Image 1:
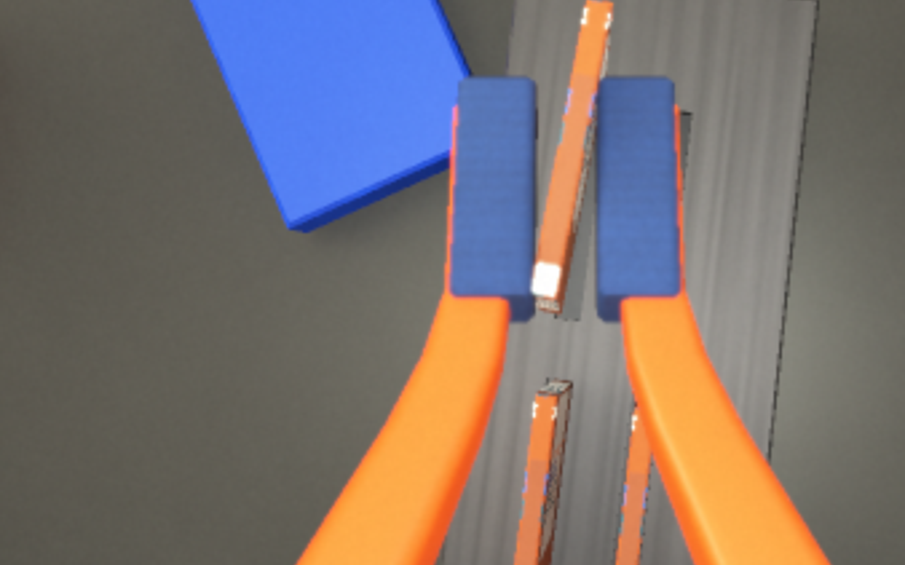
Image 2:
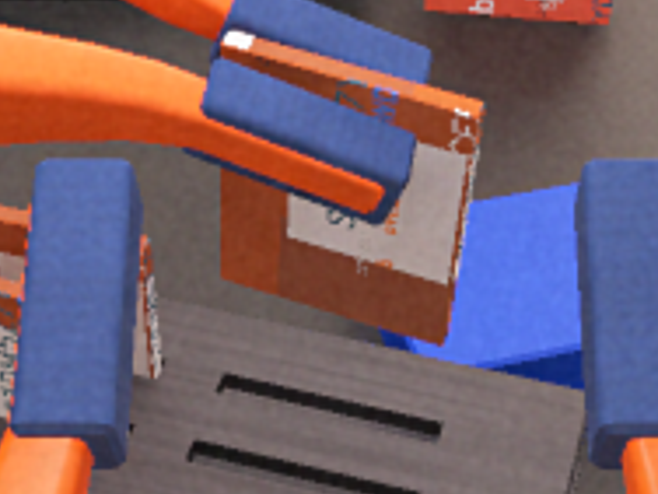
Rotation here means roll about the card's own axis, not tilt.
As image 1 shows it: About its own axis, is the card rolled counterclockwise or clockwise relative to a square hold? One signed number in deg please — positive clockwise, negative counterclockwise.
11
